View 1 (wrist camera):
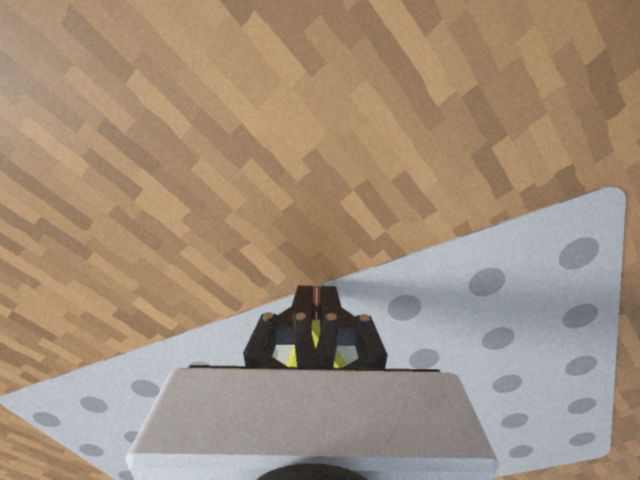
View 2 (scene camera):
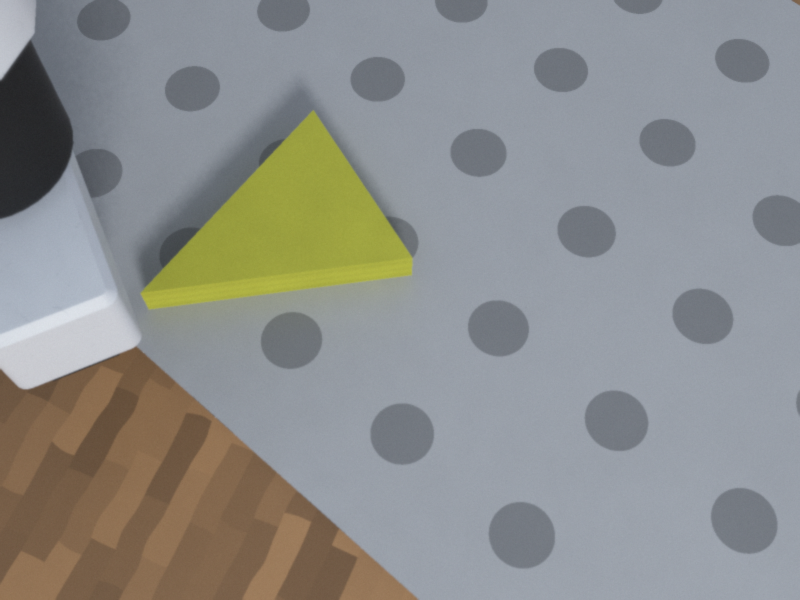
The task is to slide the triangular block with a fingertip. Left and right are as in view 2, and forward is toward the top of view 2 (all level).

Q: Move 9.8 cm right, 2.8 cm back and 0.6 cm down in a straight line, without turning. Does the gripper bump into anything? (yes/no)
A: yes
